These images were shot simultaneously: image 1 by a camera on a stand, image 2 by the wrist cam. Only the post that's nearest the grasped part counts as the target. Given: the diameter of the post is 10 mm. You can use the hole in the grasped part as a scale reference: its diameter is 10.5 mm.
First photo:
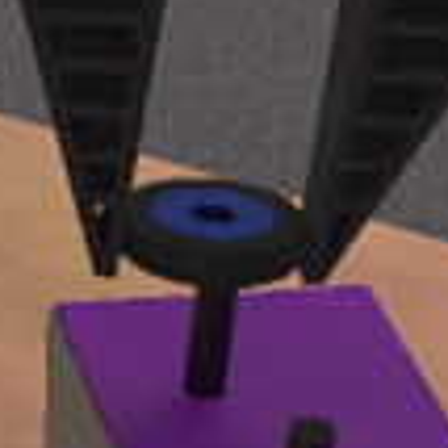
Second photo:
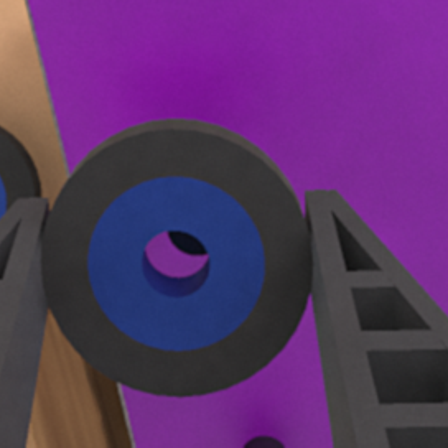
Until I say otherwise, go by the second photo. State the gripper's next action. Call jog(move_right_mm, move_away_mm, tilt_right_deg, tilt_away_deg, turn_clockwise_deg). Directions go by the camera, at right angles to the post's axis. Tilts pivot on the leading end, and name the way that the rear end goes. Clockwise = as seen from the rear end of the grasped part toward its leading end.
jog(3.0, -1.8, 1, 7, 0)
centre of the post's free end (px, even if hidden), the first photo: (221, 258)
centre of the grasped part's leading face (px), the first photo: (209, 251)
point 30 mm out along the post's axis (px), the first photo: (236, 142)
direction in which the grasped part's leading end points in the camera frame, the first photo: [-0.06, 0.89, 0.44]
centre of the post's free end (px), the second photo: (196, 228)
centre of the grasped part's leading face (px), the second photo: (177, 245)
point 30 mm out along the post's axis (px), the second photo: (196, 320)
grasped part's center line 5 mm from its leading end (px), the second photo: (176, 255)
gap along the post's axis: 2.9 mm
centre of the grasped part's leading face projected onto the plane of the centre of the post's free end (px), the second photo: (178, 237)
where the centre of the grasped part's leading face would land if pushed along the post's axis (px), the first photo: (208, 262)
